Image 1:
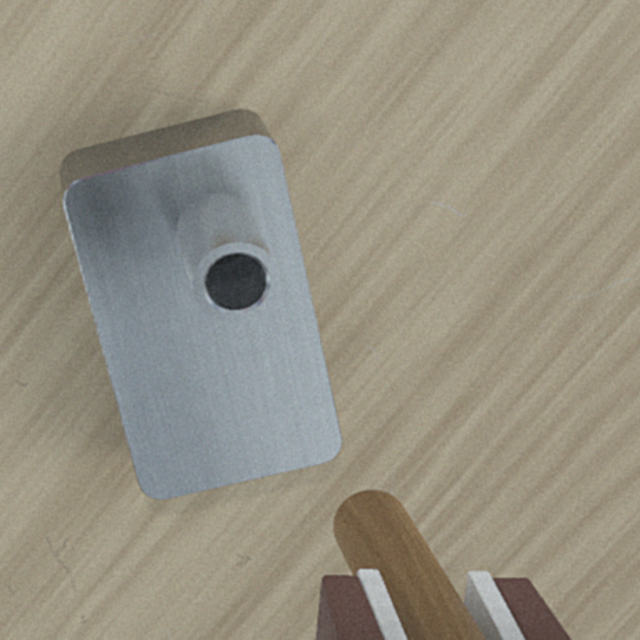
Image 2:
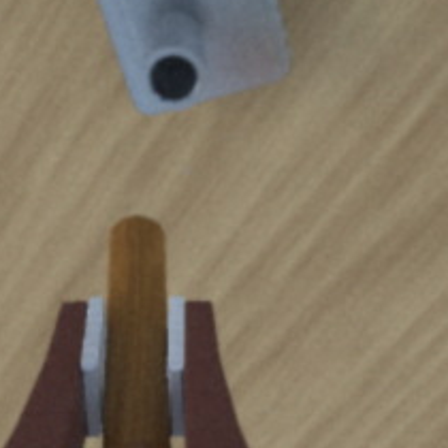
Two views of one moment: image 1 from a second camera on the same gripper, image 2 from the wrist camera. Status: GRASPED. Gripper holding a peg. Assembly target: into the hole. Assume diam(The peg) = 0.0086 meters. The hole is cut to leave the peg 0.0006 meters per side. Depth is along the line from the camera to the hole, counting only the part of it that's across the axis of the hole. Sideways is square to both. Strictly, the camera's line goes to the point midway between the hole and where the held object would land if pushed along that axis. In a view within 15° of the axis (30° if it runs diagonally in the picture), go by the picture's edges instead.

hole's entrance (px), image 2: [173, 79]
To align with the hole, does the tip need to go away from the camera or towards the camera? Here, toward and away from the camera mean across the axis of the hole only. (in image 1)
towards
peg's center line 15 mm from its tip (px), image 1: [401, 581]
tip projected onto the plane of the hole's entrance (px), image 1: [267, 286]
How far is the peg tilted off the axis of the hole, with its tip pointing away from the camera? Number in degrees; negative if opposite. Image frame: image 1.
9
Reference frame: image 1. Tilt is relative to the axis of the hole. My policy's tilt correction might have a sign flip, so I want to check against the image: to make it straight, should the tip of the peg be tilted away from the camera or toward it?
The tip should be tilted toward the camera.
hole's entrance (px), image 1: [236, 283]
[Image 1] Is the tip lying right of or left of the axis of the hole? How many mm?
4.3 mm right
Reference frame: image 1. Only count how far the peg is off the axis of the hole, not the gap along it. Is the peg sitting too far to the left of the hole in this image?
No
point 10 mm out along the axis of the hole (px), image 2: [173, 97]
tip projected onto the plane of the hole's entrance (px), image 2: [149, 77]
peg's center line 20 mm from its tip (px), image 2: [137, 323]
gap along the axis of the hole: 66.5 mm
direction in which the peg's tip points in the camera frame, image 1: [0.03, -0.15, 0.99]
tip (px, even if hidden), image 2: [137, 234]
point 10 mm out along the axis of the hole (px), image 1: [246, 310]
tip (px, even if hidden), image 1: [369, 522]
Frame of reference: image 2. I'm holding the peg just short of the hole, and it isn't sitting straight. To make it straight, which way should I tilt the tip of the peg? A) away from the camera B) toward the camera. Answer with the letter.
A
